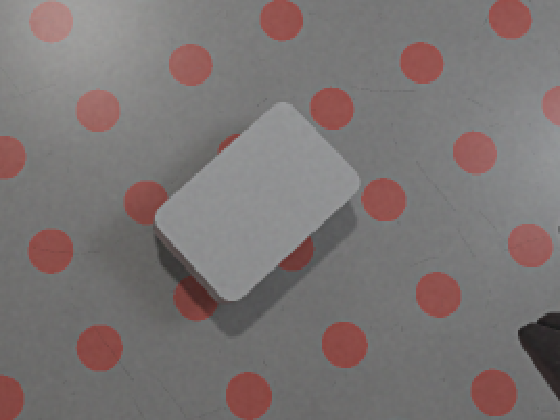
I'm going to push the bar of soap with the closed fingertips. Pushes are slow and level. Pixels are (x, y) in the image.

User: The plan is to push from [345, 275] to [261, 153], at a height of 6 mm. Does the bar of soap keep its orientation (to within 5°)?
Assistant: No
